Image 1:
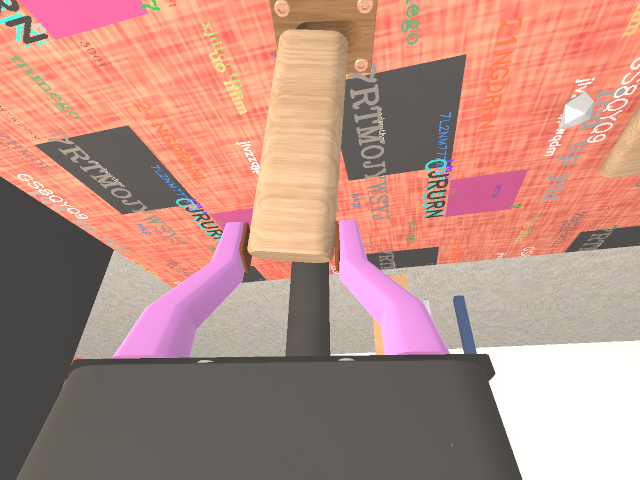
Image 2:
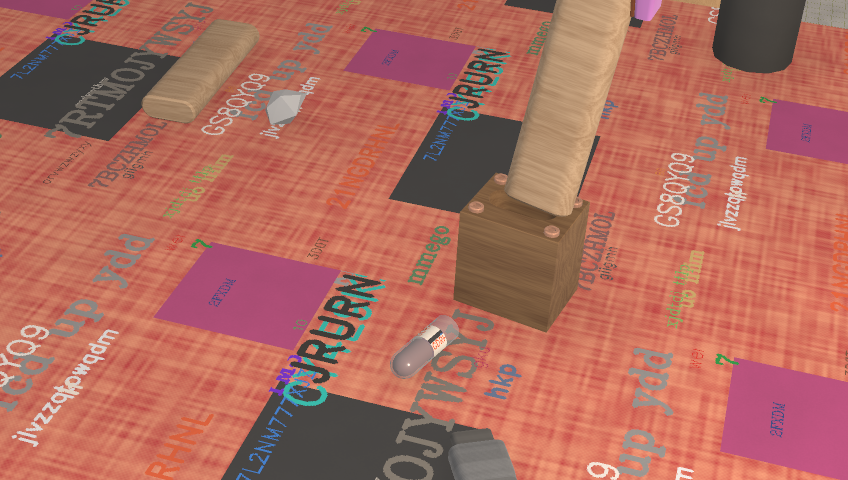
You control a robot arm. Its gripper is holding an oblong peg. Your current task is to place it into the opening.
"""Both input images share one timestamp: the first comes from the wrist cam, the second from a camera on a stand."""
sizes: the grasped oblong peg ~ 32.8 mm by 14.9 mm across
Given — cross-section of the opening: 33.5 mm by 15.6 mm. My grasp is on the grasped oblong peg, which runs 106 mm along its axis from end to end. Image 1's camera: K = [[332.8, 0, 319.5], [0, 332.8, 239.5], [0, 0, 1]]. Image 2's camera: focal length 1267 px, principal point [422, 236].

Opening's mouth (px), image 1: [327, 38]
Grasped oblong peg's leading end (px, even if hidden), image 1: [313, 42]
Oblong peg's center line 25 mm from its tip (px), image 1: [309, 84]
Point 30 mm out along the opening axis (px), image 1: [327, 75]
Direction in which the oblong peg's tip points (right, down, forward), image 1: [0.08, -0.95, 0.31]
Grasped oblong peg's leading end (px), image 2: [537, 202]
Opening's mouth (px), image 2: [523, 204]
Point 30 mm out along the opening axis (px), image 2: [529, 148]
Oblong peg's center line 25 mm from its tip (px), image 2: [551, 152]
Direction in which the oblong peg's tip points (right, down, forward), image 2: [-0.22, 0.88, 0.42]
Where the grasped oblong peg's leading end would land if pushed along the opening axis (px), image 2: [536, 209]
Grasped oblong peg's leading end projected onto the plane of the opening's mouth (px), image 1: [313, 38]
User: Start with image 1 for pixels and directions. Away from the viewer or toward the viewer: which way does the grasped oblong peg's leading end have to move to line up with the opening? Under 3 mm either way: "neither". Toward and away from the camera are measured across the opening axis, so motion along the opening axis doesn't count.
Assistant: neither
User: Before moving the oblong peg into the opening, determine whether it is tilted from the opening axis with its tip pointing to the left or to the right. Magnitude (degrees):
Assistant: Right, 4°
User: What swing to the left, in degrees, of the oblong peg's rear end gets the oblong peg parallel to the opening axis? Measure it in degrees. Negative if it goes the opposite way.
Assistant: -4
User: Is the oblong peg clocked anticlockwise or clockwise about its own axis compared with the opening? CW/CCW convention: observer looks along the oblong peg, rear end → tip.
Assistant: Clockwise
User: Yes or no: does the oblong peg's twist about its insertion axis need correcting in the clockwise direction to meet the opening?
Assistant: No
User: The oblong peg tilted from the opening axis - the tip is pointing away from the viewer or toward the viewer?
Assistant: Toward
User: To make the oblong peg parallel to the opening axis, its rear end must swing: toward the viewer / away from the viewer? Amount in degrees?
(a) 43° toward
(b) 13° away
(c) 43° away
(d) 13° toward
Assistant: d
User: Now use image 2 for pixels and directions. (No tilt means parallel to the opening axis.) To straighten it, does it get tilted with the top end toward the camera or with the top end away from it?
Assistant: Top toward
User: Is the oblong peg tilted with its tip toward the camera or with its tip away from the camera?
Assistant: It's tilted 11° with its tip toward the camera.
